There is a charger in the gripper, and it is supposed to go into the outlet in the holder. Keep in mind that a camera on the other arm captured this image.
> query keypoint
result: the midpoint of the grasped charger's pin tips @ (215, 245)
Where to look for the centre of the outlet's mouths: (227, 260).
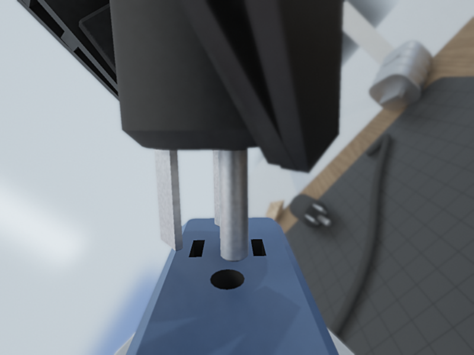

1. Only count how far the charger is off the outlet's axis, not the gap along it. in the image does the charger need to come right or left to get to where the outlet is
right
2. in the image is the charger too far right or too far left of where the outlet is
too far left
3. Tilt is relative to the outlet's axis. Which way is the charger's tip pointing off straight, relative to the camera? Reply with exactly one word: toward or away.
toward
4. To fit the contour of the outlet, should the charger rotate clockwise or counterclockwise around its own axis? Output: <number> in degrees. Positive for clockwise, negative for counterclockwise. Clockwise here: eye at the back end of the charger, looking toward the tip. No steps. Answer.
37.6
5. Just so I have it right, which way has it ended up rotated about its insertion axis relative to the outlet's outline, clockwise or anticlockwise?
Anticlockwise
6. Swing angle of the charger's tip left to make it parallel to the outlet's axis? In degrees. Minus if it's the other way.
0.3
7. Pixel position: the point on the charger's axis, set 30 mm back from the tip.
(209, 76)
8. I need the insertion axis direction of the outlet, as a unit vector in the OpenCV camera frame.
[0.00, 0.97, 0.23]
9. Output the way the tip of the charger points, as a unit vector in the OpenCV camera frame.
[0.01, 0.98, 0.19]
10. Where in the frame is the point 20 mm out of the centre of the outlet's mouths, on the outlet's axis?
(226, 156)
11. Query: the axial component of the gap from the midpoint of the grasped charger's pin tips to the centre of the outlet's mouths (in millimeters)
3.4 mm
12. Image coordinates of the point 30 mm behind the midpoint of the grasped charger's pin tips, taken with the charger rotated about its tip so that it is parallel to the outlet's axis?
(210, 75)
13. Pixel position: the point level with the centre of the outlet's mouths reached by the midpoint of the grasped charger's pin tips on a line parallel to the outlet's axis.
(215, 261)
